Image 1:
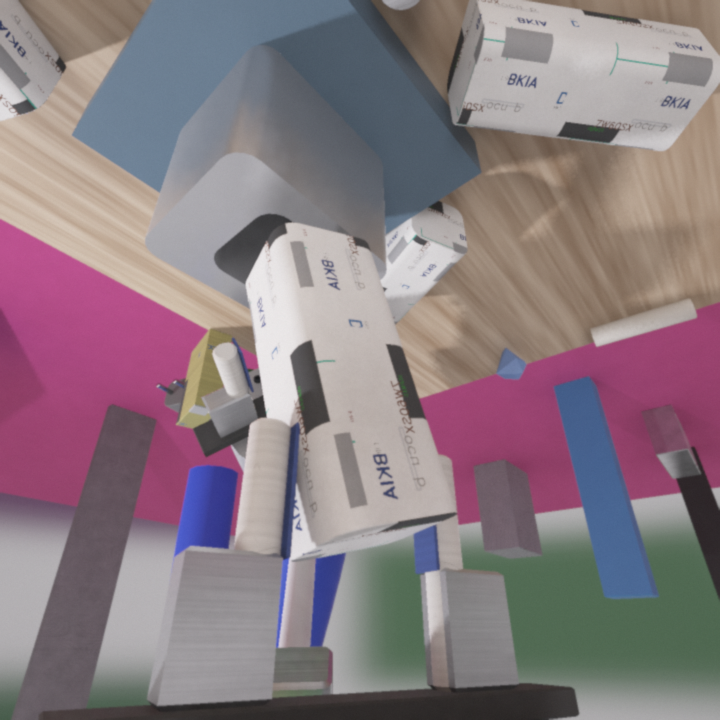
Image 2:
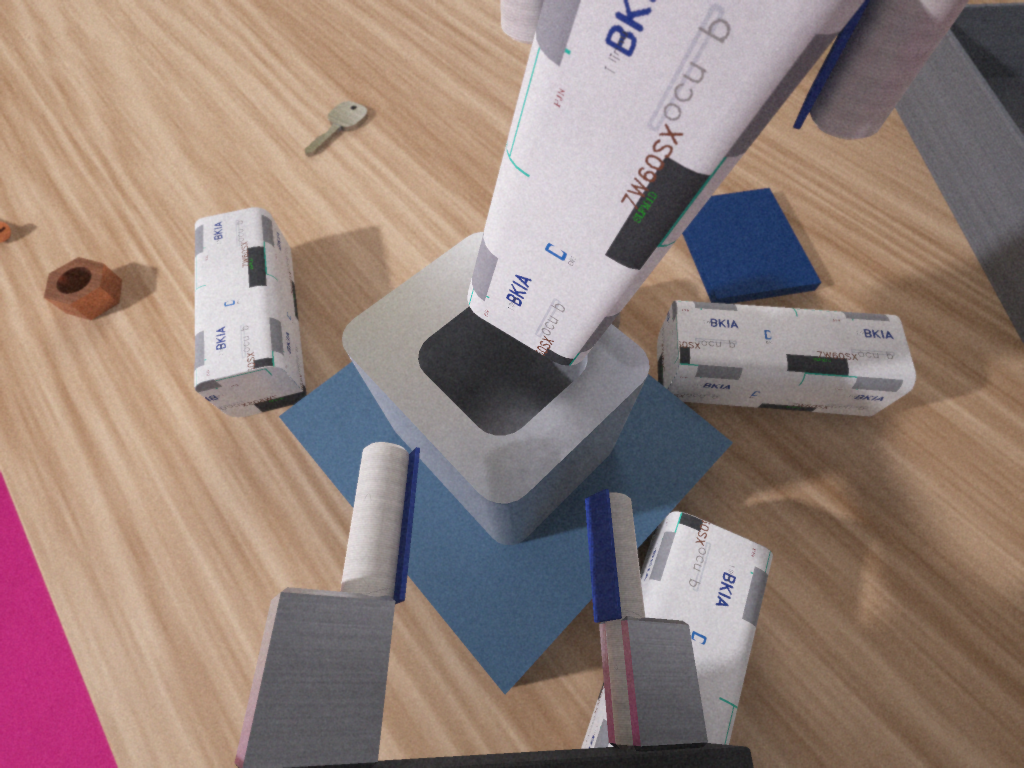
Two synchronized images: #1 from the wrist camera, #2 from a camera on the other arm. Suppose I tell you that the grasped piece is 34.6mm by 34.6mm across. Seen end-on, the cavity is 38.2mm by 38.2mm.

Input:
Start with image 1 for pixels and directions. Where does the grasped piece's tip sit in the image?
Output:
(307, 267)
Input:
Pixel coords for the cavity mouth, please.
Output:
(278, 263)
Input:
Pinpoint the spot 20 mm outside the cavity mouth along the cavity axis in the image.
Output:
(273, 306)
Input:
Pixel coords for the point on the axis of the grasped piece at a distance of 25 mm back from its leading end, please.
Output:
(322, 328)
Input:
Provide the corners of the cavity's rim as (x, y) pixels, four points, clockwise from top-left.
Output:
(204, 260), (270, 205), (351, 266), (284, 308)
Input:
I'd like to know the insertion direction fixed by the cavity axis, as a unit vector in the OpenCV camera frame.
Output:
[0.00, -0.86, 0.52]
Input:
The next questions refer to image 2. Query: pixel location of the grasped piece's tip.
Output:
(546, 293)
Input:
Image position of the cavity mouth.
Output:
(502, 356)
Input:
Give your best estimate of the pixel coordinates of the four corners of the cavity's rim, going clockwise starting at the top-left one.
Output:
(406, 355), (505, 278), (600, 357), (499, 448)
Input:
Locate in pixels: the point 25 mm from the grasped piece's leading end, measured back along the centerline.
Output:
(577, 231)
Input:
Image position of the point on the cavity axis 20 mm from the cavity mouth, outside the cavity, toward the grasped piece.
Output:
(499, 315)
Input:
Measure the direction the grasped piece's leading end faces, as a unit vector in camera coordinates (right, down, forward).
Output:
[-0.22, 0.40, 0.89]
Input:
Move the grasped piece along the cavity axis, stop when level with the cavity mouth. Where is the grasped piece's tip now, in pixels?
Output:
(544, 319)
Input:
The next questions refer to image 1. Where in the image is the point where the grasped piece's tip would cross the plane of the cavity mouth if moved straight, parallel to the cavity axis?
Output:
(309, 240)
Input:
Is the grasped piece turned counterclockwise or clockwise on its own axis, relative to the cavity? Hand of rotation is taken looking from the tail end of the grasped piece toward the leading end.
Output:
counterclockwise
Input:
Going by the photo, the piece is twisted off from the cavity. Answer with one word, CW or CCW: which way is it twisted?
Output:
CCW
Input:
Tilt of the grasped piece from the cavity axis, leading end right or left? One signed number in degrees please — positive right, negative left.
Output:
-14
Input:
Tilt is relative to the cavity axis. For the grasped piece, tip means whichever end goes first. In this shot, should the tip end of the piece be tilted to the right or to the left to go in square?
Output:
It should be tilted to the right.
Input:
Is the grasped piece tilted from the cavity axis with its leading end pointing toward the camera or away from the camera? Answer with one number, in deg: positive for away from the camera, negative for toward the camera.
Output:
0
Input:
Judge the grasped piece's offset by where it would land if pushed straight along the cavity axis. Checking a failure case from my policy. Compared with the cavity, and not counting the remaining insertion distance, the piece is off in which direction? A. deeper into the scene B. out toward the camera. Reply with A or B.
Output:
B
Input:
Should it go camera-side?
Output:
No.
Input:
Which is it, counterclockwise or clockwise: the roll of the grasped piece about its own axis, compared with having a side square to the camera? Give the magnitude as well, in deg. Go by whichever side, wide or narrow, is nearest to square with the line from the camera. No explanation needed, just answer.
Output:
34° clockwise
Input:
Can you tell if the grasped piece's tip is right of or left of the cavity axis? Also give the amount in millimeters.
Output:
10.0 mm right
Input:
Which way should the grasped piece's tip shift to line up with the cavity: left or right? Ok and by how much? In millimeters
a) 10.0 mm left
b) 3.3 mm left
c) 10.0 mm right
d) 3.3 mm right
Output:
a
